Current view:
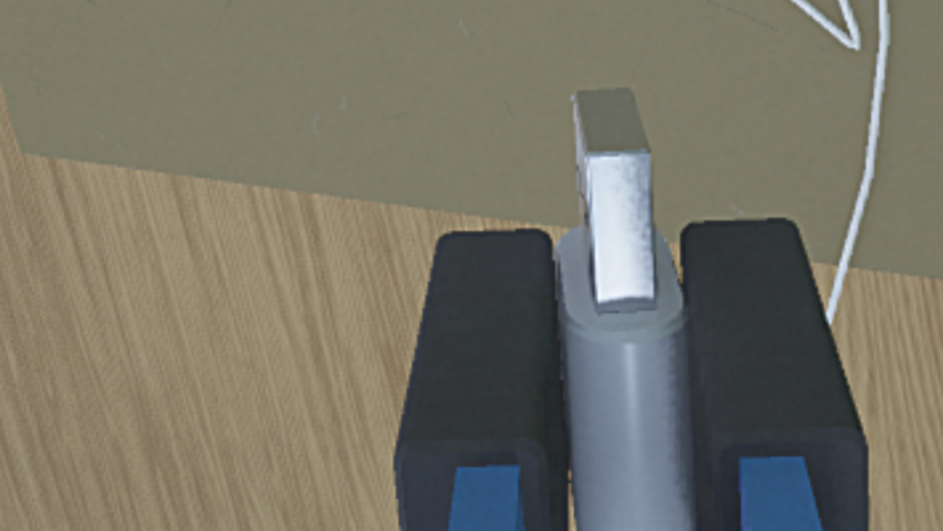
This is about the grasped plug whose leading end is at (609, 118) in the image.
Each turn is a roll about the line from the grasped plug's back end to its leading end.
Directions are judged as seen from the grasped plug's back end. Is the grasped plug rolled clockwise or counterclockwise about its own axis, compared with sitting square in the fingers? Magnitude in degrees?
clockwise, 4°

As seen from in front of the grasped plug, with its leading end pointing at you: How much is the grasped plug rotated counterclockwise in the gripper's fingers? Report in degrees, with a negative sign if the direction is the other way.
4

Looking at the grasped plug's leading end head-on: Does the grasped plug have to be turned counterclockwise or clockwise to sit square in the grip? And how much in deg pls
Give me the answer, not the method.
clockwise, 4°
